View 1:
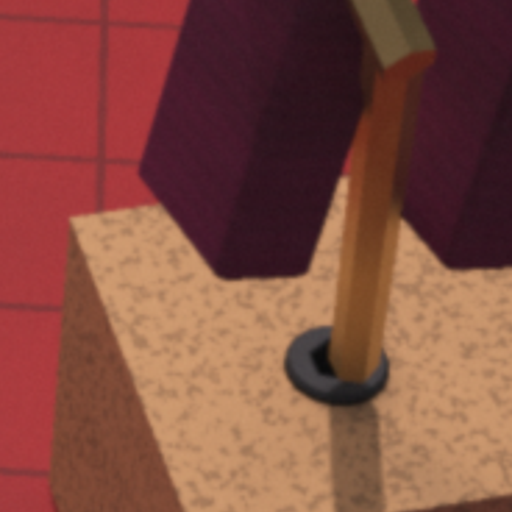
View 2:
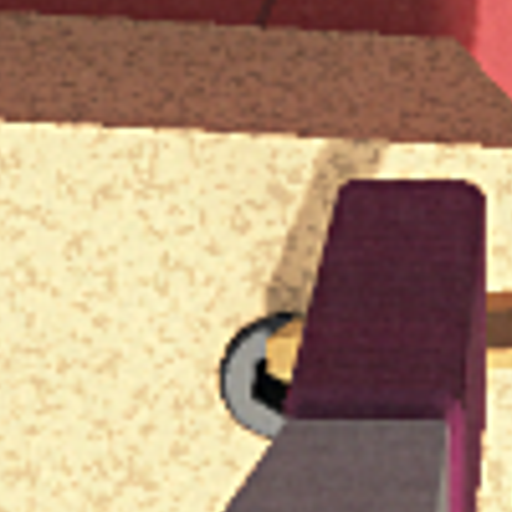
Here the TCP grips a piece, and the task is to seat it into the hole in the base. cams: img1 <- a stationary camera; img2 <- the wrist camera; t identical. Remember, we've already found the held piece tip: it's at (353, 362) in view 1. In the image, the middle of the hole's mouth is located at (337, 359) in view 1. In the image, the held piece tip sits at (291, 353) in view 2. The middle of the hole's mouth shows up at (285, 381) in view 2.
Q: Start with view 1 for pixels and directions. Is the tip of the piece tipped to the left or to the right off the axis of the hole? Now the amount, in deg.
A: 1° right

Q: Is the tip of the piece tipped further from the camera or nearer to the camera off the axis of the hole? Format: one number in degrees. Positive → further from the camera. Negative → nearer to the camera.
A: 25

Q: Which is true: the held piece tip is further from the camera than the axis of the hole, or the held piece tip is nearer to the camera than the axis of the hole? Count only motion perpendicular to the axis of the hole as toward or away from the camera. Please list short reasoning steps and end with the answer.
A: View 1: tip at (353, 362), hole at (337, 359)
View 2: tip at (291, 353), hole at (285, 381)
Let g be the gap along the axis, d the offset away from view 1's camera, and s the offset to the right in view 1
s ≈ 1.4 mm
In view 1 it looks 0.0 mm out along the axis: 0.7 g + 0.71 d = 0.0
In view 2 it looks 1.1 mm across the axis (right is positive): -0.77 d - 0.64 s = 1.1
Solving: g = 2.6 mm, d = -2.6 mm
=> nearer
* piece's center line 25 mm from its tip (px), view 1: (368, 254)
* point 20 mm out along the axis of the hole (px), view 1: (365, 192)
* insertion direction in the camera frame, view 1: [-0.05, 0.70, 0.71]
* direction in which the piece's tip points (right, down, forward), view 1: [0.04, 0.35, 0.93]
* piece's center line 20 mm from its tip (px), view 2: (406, 340)
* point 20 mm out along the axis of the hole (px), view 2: (329, 491)
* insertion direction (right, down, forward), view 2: [-0.26, -0.32, 0.91]
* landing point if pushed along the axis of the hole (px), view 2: (286, 341)
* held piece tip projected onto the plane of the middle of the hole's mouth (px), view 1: (350, 382)

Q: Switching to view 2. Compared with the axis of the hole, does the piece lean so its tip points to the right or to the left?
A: left

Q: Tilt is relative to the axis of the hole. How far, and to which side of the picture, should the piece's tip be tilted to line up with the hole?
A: 19° to the right
